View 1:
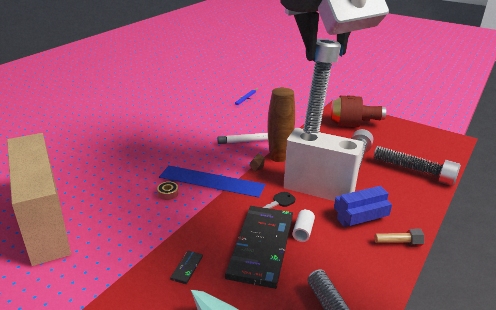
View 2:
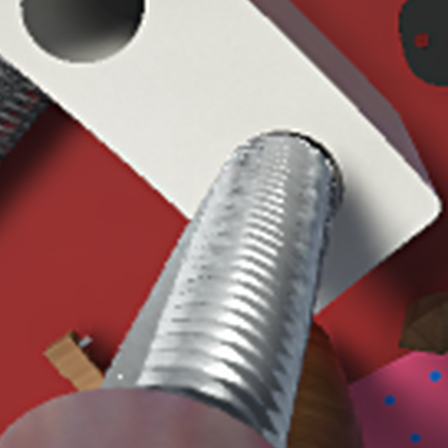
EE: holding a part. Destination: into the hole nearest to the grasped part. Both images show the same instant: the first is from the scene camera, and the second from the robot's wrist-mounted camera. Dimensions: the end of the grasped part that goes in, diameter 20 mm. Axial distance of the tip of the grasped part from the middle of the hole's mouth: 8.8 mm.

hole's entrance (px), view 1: (308, 136)
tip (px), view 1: (311, 131)
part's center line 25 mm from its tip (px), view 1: (314, 112)
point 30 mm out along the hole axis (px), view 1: (311, 114)
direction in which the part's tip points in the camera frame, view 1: [-0.10, 0.88, 0.46]
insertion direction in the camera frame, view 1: [-0.02, 0.85, 0.52]
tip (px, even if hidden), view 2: (279, 187)
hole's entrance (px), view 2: (283, 188)
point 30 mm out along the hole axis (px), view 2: (279, 248)
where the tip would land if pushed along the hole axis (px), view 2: (280, 172)
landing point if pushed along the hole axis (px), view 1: (310, 137)
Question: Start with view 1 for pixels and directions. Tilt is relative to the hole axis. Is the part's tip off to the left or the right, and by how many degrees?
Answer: The left, 4°
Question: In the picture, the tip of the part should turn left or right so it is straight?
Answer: right
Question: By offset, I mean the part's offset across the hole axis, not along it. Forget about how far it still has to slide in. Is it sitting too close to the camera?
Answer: Yes
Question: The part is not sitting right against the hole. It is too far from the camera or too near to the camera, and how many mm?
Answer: Too near to the camera, by 2.2 mm.
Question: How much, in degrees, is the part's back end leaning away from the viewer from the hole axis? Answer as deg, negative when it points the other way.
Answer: +5
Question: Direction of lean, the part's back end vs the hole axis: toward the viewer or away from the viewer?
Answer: away
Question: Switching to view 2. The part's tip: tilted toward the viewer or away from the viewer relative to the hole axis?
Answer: toward
